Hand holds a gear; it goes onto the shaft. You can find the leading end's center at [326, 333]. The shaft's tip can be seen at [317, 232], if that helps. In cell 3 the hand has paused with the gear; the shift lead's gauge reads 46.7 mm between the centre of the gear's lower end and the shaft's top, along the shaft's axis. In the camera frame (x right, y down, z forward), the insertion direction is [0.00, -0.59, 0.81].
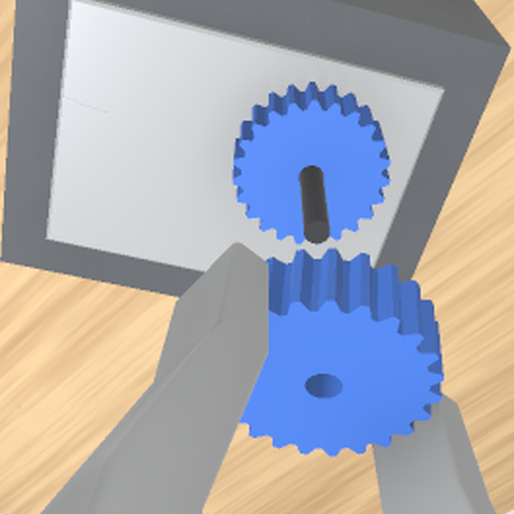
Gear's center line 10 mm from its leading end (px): [324, 368]
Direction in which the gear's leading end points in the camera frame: [0.09, -0.70, 0.71]
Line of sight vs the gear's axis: 45°
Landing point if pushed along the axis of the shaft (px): [315, 223]

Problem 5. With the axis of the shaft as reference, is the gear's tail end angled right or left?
Left

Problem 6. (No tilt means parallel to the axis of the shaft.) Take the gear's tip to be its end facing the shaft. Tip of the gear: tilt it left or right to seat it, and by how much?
Left by 6°

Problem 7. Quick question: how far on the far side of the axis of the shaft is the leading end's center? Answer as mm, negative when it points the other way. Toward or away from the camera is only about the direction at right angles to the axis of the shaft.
-2.7

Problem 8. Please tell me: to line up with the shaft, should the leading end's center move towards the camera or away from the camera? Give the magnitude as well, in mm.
2.7 mm away

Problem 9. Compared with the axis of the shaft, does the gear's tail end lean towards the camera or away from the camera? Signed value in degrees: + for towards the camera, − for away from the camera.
-7

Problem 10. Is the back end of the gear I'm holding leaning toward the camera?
No.
